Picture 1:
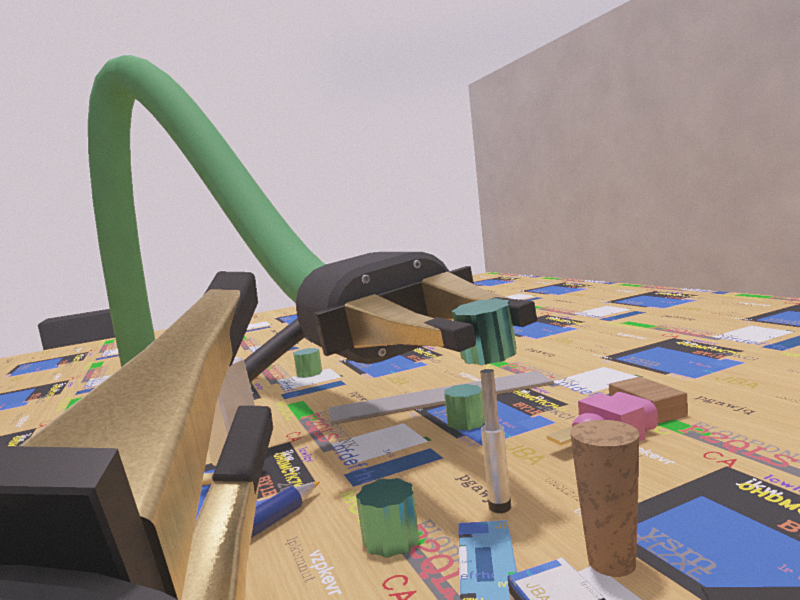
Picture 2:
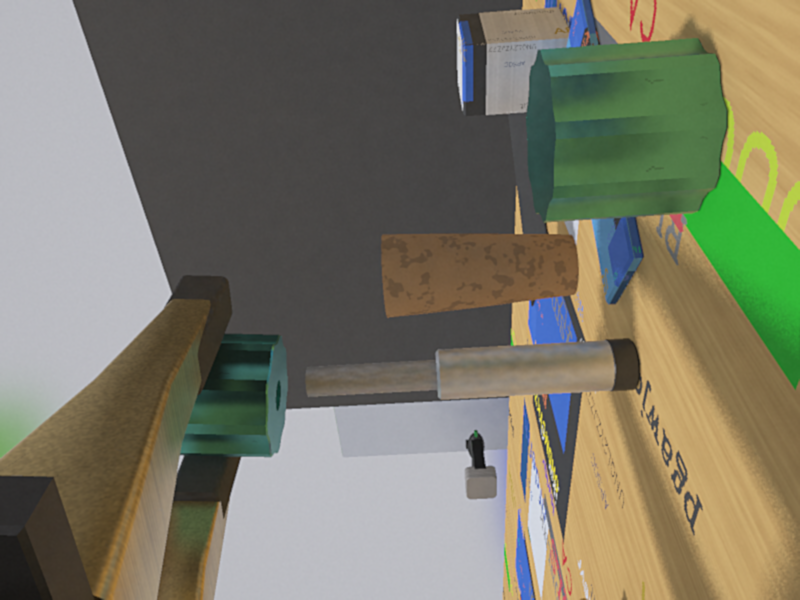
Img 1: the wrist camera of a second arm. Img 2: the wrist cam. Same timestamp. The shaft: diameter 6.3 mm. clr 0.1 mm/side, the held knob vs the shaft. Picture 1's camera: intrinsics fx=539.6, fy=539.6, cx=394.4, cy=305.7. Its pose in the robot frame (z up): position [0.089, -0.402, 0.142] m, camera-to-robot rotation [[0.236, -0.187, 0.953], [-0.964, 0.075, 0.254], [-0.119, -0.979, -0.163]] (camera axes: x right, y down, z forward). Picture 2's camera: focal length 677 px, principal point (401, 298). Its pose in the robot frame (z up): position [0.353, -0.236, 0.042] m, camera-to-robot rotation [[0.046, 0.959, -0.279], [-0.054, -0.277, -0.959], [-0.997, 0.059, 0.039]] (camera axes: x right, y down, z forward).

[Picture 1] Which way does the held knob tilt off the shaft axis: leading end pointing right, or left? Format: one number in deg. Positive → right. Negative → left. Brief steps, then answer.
Leading end at (489, 355)
20 mm back along its center line: (481, 313)
If it were straight, that would be at (485, 312)
The difference has a component of 3.6 px left
At about 2.24 px/mm, that's 3.6 / 2.24 = 1.6 mm
Its rear end leans asin(1.6 / 20) = 5° that way, so its leading end points right
So: 5

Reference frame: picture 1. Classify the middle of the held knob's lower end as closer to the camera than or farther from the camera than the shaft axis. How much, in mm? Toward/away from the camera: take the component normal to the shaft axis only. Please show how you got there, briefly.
Picture 1: leading end at (489, 355), shaft at (487, 370)
Picture 2: leading end at (278, 395), shaft at (308, 381)
Let g be the gap along the axis, d the offset away from picture 1's camera, and s the offset to the right in picture 1
s ≈ 1.7 mm
In picture 1 it looks 7.1 mm out along the axis: 0.96 g + 0.29 d = 7.1
In picture 2 it looks 2.6 mm across the axis (down is positive): 0.97 d + 0.26 s = 2.6
Solving: g = 6.7 mm, d = 2.2 mm
So: Farther, 2.2 mm

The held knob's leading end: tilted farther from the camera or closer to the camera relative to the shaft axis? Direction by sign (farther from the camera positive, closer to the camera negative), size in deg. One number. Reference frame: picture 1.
3
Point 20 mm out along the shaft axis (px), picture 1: (482, 328)
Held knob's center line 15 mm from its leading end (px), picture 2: (207, 393)
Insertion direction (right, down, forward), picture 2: [1.00, -0.06, -0.04]
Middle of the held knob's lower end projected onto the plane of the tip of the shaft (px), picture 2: (309, 393)
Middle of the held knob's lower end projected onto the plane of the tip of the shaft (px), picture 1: (490, 369)
